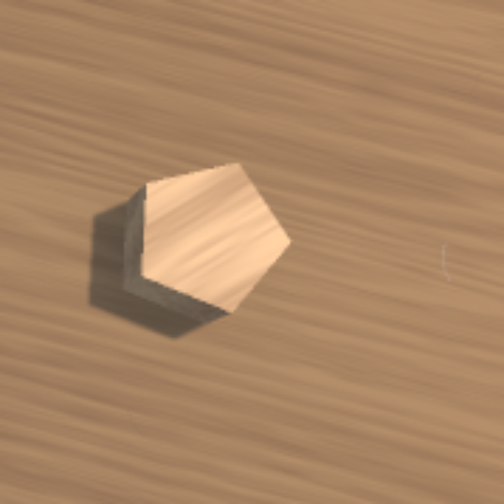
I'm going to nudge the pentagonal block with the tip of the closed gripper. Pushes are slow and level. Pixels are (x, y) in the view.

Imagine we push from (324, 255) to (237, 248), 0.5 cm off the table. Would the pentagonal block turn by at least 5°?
No.
